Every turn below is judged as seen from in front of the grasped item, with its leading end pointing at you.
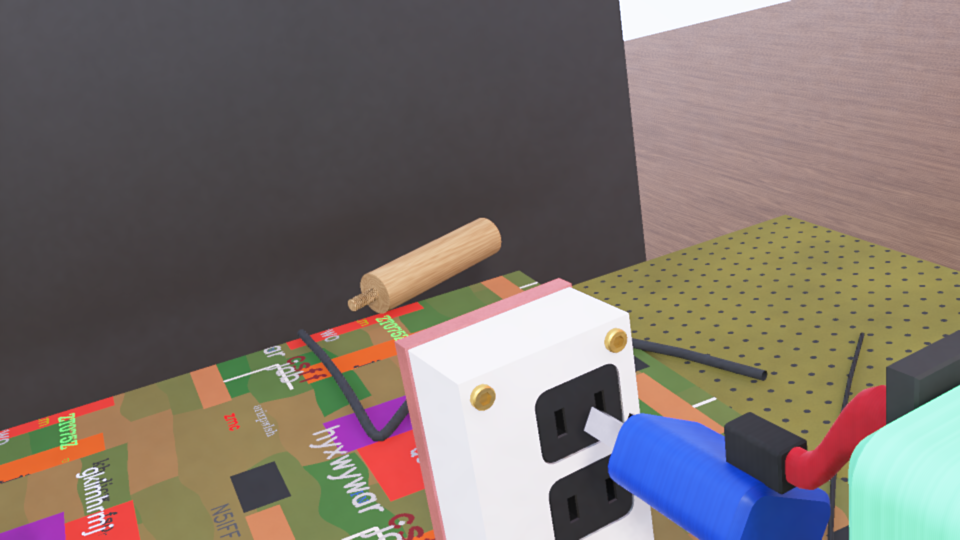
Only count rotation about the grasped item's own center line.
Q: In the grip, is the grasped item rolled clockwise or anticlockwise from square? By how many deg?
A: anticlockwise, 29.8°
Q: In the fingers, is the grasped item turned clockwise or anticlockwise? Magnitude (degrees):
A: anticlockwise, 29.8°
